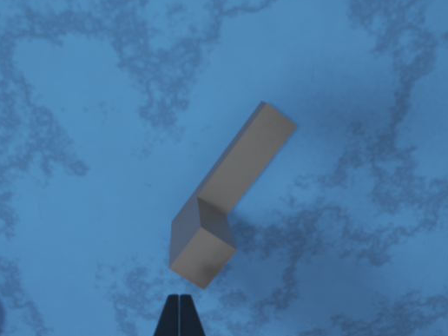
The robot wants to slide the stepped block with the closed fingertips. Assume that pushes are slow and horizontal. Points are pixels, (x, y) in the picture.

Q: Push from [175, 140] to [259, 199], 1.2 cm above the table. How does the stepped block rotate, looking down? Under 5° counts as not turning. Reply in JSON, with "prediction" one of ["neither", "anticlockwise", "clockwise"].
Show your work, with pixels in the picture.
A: In the picture, it goes mostly right.
The center of mass is at [216, 205]. Projected to the push's height, it's at [214, 198].
The push's line passes above the center of mass.
Pushing right, above the center of mass, turns it clockwise.
Answer: {"prediction": "clockwise"}
